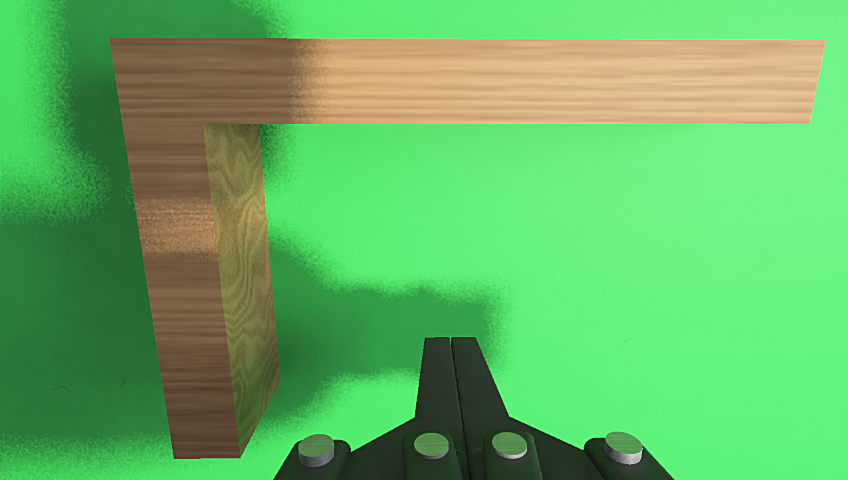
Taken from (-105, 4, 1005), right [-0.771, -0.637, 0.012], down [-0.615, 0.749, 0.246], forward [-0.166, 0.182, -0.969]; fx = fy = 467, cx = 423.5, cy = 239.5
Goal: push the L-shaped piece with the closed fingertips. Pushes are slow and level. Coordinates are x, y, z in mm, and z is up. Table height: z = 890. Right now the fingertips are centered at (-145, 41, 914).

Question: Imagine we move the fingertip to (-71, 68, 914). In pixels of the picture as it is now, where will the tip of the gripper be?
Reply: (86, 267)

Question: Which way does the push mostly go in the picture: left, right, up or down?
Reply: left

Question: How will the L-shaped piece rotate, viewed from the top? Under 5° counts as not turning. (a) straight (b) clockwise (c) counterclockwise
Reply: b
